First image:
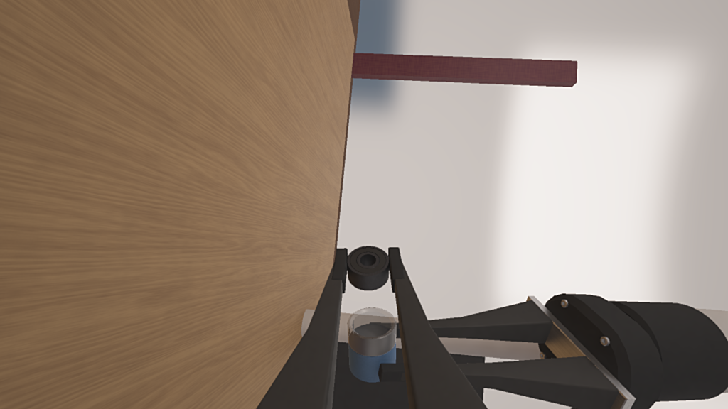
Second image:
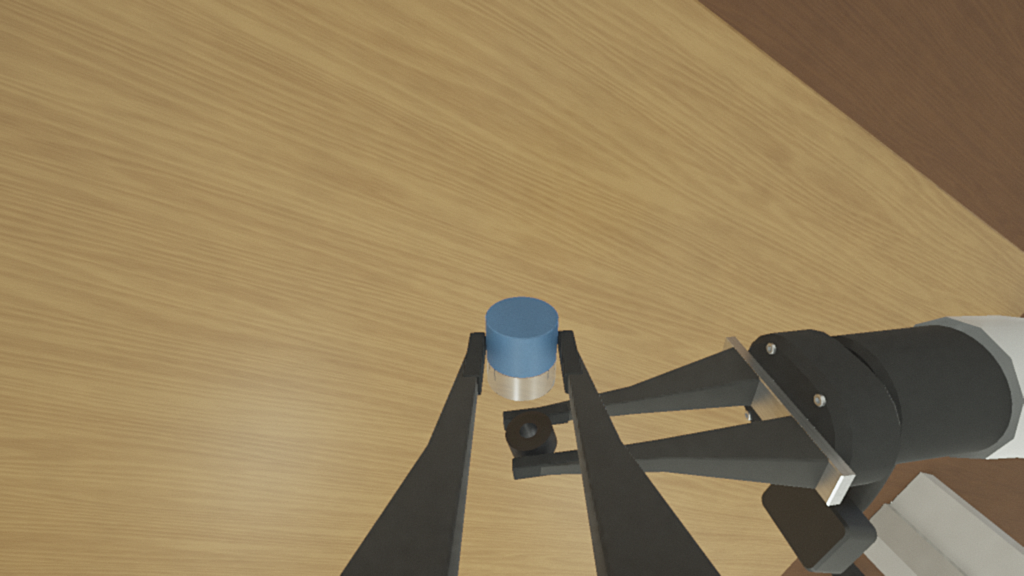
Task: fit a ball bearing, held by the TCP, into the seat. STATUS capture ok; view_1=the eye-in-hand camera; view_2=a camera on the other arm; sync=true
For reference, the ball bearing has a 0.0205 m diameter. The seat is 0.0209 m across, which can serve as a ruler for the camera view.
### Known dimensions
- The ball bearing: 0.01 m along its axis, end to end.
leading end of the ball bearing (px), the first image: (368, 274)
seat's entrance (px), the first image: (371, 322)
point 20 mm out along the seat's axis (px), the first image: (371, 290)
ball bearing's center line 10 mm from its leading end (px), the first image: (368, 260)
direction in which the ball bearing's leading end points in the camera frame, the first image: [0.01, 0.80, 0.60]
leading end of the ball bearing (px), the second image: (528, 430)
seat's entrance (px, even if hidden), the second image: (521, 377)
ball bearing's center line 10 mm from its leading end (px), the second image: (534, 444)
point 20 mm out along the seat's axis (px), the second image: (520, 414)
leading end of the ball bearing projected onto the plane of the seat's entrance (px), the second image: (529, 373)
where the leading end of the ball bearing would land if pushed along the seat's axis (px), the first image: (369, 326)
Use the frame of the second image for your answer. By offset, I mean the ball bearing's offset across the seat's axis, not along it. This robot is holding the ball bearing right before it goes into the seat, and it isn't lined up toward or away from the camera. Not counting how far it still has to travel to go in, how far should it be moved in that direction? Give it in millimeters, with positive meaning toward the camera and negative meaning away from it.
+2.1 mm
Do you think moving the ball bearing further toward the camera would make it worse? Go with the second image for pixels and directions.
No
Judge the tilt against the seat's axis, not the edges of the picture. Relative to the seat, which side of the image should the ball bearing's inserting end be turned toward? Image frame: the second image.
Right
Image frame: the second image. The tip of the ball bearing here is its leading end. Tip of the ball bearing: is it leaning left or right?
Left.
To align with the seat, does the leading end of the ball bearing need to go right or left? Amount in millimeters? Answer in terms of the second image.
left, 3.2 mm
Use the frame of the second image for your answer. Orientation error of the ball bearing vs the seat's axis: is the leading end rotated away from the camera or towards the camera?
towards
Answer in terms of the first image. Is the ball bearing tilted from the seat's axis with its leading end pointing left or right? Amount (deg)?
0 degrees
